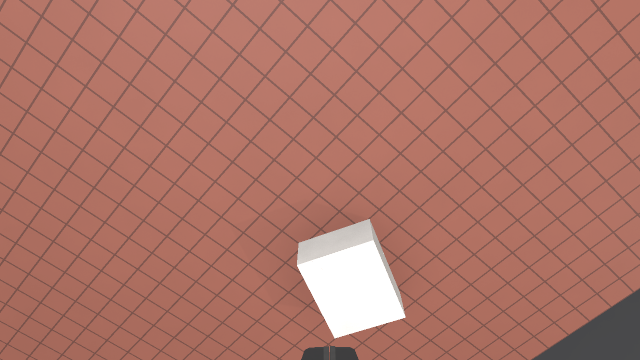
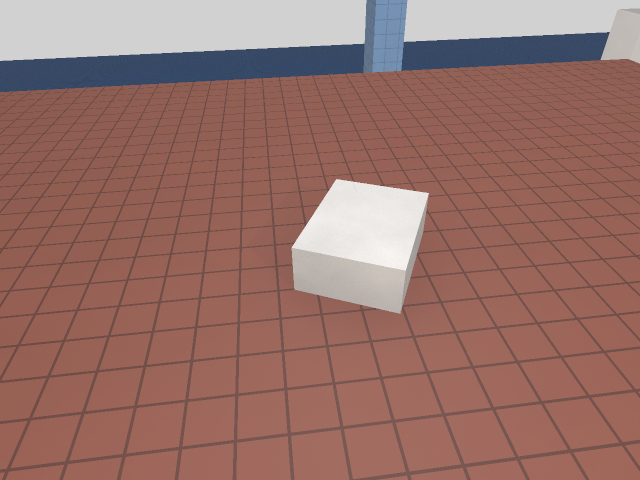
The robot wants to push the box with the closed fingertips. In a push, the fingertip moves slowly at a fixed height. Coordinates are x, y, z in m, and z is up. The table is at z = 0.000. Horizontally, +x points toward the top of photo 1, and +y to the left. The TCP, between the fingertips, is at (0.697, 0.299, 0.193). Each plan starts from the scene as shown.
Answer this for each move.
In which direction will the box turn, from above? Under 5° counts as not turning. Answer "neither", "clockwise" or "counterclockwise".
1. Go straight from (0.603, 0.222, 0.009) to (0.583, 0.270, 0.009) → neither
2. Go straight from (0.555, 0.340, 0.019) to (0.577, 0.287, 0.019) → neither
